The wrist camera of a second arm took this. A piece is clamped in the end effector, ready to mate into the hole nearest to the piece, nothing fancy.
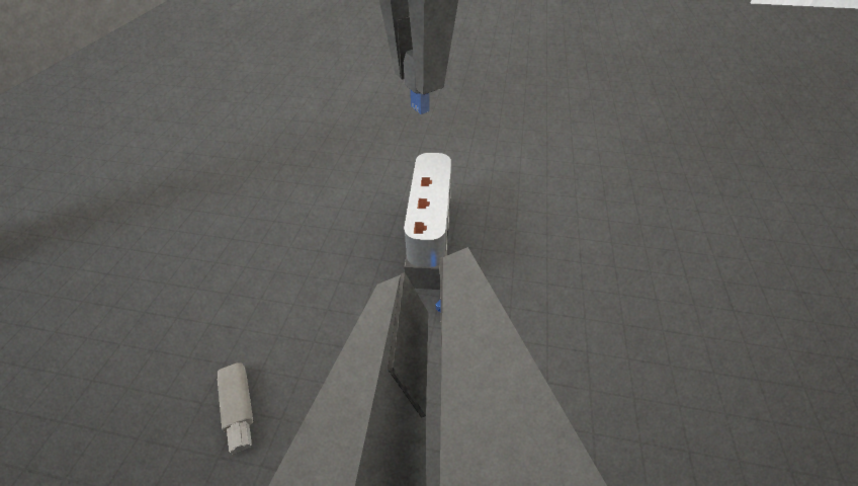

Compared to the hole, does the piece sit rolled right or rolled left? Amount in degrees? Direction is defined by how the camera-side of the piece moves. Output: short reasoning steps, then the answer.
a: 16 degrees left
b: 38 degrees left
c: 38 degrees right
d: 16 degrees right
Across its leading end, its midline runs from (414, 111) to (426, 107)
Matched to the hole, that would run from (413, 109) to (427, 109)
So it's rolled about 38° right
Answer: c
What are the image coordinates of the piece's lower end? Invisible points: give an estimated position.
(420, 109)
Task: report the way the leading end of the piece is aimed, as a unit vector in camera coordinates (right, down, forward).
[0.01, 0.67, 0.74]
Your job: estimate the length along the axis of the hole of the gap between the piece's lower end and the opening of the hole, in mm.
81.2 mm
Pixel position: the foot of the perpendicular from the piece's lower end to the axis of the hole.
(419, 108)
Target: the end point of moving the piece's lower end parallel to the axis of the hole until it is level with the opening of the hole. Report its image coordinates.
(423, 204)
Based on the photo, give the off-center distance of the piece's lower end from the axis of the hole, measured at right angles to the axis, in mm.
1.1 mm
